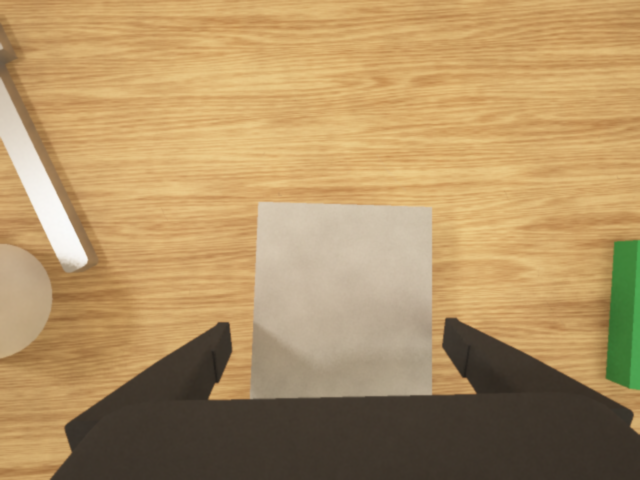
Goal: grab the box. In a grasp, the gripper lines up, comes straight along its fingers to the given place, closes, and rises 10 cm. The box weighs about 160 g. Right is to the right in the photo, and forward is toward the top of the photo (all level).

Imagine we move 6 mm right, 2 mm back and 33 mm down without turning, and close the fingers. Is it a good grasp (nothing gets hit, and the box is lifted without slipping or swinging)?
Yes

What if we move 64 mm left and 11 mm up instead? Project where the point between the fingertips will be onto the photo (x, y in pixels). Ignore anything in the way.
(203, 340)

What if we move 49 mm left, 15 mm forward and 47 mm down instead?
(259, 293)

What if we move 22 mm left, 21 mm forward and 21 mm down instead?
(297, 289)

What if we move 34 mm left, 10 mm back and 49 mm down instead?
(283, 332)

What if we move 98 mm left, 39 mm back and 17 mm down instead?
(161, 397)

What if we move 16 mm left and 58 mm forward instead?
(307, 221)

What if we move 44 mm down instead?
(333, 317)

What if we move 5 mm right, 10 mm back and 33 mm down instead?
(341, 337)
